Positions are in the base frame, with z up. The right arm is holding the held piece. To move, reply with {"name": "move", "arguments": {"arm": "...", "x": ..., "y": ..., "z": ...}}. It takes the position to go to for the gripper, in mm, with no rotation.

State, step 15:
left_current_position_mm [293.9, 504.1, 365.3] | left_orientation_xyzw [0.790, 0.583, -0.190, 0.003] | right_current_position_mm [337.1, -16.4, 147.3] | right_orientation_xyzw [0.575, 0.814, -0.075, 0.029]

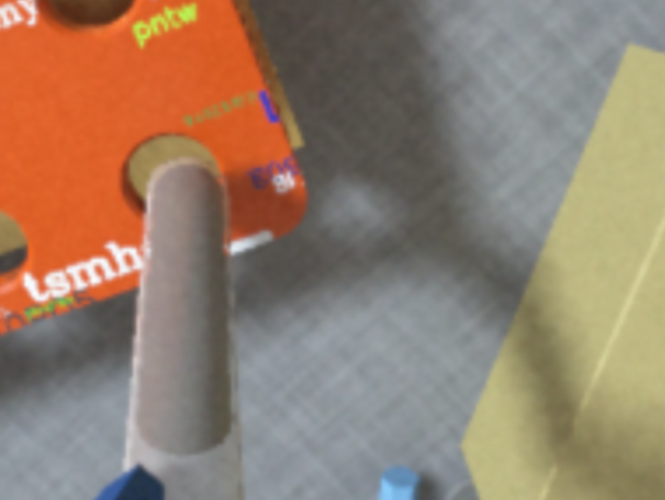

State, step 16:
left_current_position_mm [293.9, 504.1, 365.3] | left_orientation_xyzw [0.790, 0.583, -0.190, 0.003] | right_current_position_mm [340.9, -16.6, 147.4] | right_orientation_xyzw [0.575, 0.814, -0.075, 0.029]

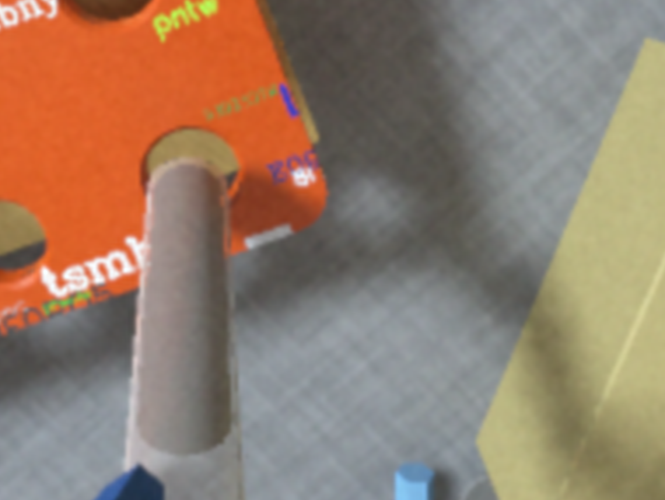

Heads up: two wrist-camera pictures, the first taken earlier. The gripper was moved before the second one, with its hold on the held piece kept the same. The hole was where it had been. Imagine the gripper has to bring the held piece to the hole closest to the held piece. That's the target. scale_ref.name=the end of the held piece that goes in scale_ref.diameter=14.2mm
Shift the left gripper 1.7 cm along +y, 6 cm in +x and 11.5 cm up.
{"name": "move", "arguments": {"arm": "left", "x": 353.9, "y": 521.1, "z": 480.3}}
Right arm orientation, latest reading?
[0.575, 0.814, -0.075, 0.029]
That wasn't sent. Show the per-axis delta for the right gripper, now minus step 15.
[3.8, -0.2, 0.1]
